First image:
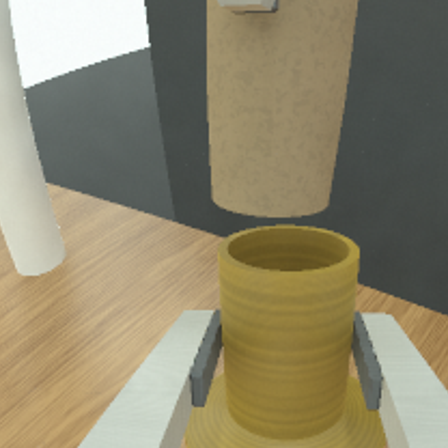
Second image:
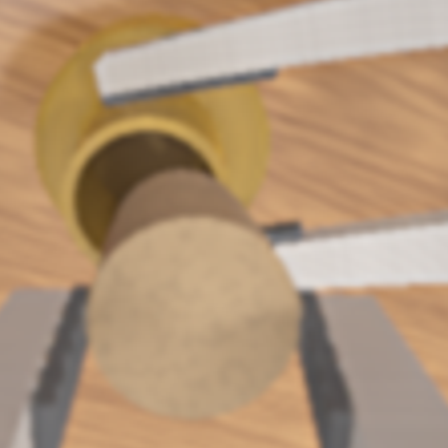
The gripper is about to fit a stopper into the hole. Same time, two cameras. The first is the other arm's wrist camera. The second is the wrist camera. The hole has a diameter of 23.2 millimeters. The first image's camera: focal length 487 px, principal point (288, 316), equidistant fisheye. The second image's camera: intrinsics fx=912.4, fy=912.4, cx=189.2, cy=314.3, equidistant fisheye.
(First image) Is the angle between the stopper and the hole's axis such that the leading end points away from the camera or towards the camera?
Away

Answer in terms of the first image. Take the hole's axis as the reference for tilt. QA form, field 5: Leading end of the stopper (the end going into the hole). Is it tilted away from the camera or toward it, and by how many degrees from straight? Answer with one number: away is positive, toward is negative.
2°

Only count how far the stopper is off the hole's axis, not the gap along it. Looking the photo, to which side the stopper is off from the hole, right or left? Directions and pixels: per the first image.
Left

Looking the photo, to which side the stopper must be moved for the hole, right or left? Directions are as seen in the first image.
Right

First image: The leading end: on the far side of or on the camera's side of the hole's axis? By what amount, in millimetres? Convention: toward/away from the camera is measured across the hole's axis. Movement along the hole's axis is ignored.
Camera's side, 5 mm

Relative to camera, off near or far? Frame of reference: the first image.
Near
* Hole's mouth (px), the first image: (288, 247)
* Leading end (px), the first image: (270, 198)
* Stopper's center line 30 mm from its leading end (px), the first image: (280, 22)
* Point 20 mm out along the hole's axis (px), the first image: (290, 141)
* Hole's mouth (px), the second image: (146, 201)
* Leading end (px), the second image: (181, 237)
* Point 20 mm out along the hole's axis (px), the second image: (142, 242)
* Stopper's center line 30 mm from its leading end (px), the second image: (191, 306)
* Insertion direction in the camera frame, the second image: [-0.02, -0.39, 0.92]
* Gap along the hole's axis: 11 mm
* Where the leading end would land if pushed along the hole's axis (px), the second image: (180, 216)
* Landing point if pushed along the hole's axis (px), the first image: (270, 256)

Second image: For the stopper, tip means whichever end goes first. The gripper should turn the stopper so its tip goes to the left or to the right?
So the tip goes to the right.

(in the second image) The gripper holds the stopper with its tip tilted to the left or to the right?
The tip is tilted to the left.
